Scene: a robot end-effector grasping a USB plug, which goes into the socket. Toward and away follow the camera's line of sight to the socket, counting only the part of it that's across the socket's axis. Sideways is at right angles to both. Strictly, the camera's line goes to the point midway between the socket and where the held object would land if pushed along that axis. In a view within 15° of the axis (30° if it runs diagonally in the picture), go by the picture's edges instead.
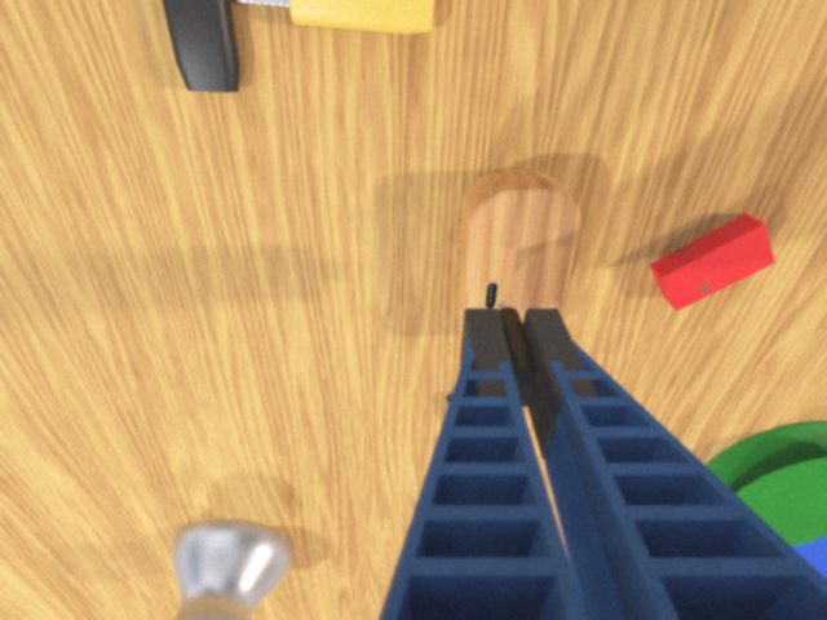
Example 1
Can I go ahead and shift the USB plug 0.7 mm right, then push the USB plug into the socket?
No. That move goes the wrong way. Tilt the USB plug's back end 2° right, pivoting on its tip. Shift the USB plug 0.7 mm left. Then guide it straight in.
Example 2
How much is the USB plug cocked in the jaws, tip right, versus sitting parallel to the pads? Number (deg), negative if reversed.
0
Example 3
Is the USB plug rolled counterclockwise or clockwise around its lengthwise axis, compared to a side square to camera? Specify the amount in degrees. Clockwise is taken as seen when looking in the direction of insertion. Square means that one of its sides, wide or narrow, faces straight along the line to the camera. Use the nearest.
19° clockwise
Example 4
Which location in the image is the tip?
[500, 313]
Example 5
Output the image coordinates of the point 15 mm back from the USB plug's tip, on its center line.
[509, 348]
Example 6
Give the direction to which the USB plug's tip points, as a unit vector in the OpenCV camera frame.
[0.00, -0.59, 0.81]
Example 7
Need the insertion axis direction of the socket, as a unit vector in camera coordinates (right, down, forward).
[-0.03, -0.56, 0.83]
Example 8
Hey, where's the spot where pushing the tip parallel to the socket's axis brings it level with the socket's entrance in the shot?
[493, 294]
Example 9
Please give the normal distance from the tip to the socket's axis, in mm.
0.7
